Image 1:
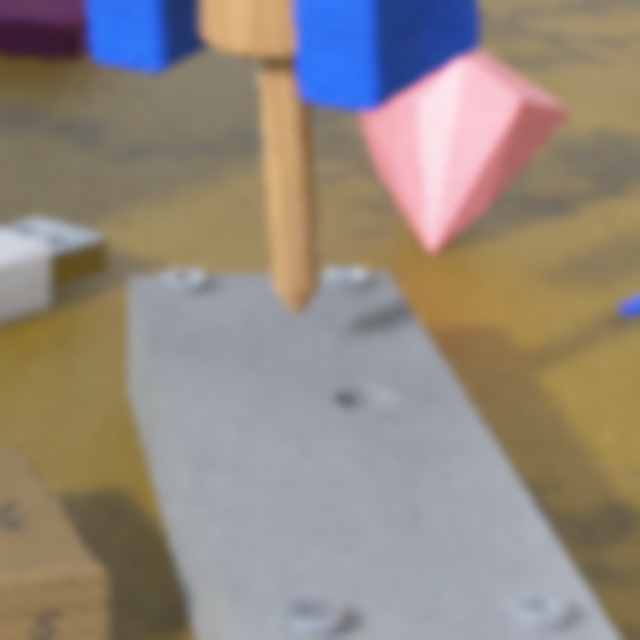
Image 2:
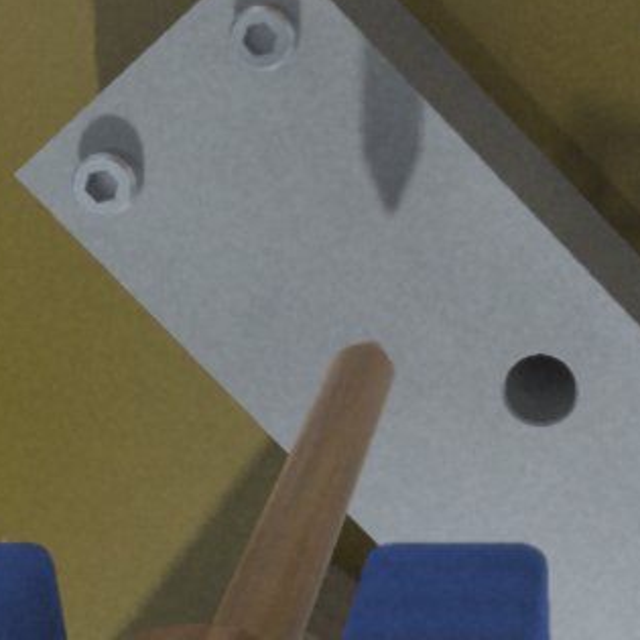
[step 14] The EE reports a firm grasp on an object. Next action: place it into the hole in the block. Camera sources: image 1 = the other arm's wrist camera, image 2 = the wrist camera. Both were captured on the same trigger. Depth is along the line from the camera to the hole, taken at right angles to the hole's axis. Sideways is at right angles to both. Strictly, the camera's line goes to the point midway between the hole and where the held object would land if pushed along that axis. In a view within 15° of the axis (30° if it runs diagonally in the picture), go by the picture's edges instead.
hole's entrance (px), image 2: (540, 389)
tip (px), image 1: (297, 310)
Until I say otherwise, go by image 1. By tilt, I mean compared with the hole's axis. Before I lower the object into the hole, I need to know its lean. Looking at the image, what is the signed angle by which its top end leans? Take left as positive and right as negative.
4°
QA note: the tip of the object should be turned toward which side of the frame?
Left
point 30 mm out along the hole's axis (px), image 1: (377, 83)
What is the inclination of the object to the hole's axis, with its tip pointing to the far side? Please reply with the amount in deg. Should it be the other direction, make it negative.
8
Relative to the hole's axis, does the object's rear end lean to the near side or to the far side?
near side
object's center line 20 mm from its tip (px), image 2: (276, 582)
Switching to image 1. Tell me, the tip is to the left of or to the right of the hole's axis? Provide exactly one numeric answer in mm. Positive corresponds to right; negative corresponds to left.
-6.8
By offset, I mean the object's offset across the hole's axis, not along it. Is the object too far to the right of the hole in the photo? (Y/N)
N
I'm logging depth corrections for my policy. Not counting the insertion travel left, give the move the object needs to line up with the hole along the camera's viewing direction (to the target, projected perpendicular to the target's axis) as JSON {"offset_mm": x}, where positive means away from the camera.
{"offset_mm": -11.5}
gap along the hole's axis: 4.7 mm
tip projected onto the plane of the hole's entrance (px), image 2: (389, 316)
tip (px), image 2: (372, 347)
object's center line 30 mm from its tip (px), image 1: (281, 17)
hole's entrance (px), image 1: (366, 397)
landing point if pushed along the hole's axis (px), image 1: (296, 356)
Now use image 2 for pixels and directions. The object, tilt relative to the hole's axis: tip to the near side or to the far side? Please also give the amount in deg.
near side, 8°
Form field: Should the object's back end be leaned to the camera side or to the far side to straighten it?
The back end should be leaned 8° to the camera side.
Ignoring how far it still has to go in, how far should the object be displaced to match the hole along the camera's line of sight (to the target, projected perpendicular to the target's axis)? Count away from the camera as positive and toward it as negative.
+1.5 mm
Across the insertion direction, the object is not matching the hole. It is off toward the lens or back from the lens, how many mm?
Toward the lens, 1.5 mm.
